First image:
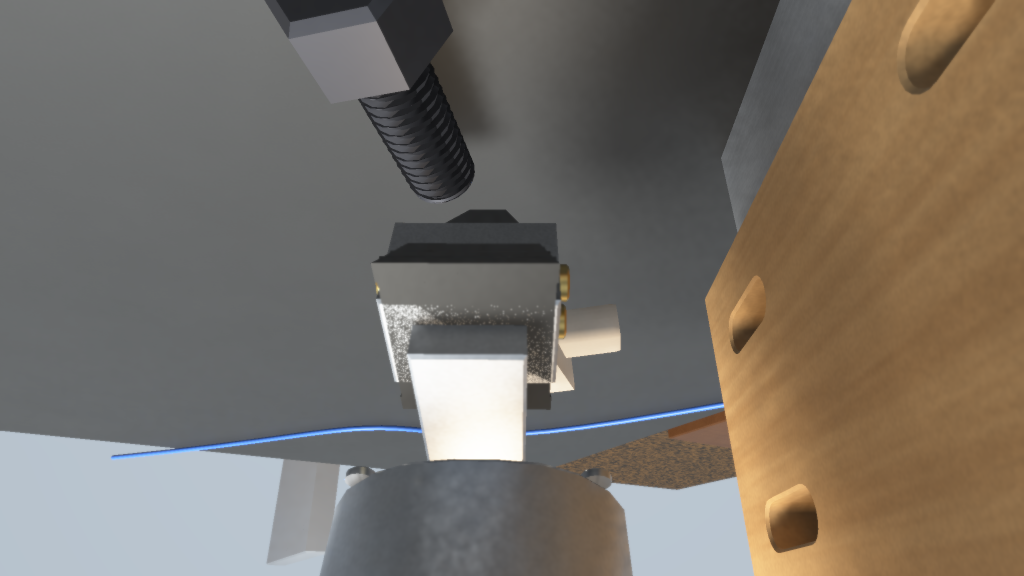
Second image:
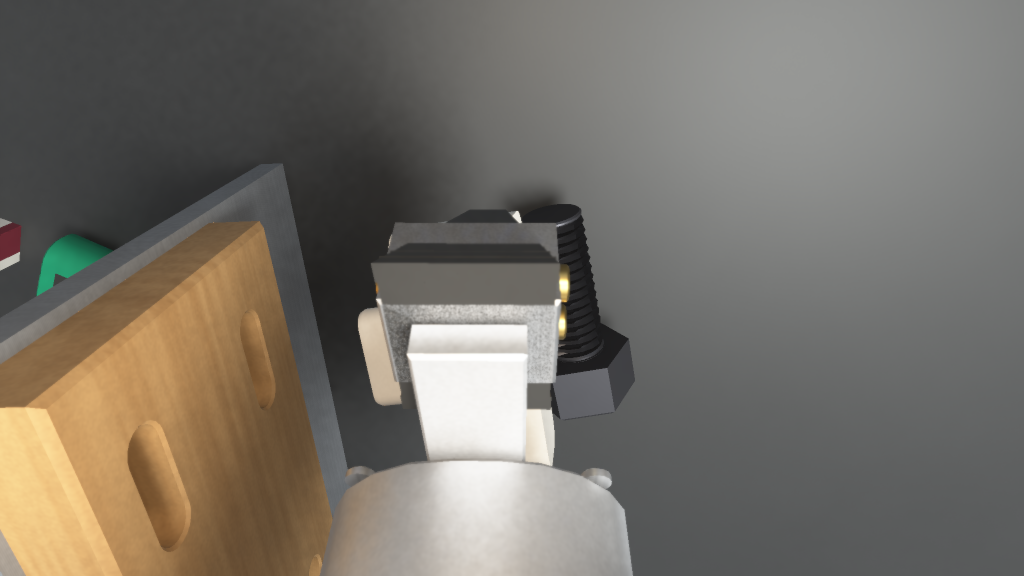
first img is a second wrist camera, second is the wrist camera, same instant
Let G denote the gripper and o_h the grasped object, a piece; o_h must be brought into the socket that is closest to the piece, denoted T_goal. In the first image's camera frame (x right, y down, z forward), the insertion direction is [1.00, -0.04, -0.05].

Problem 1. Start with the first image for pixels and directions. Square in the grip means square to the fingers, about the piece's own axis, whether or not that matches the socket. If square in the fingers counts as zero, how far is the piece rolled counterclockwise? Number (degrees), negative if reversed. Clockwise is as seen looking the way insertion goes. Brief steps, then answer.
Across its tip, its midline runs from (616, 313) to (620, 343)
Square in the fingers, that would run from (616, 317) to (620, 340)
So it's rolled about 30° clockwise
Answer: -30

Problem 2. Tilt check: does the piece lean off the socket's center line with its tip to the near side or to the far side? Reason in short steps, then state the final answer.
If it were straight, the piece would be seen about 83° from end-on
It's seen about 89° from end-on
Its rear end leans 89 - 83 = 6° to the far side, so its tip points to the near side
Answer: near side

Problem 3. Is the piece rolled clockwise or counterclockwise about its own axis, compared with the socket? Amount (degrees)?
clockwise, 12 deg
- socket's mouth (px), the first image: (745, 316)
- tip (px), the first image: (618, 328)
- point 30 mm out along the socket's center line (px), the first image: (609, 321)
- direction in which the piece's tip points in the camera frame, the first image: [0.98, -0.14, -0.14]
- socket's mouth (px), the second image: (258, 360)
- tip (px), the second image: (371, 358)
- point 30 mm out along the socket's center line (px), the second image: (380, 357)
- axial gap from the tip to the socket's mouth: 28.2 mm
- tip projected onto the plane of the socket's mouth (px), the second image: (255, 361)
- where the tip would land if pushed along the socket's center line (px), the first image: (745, 324)
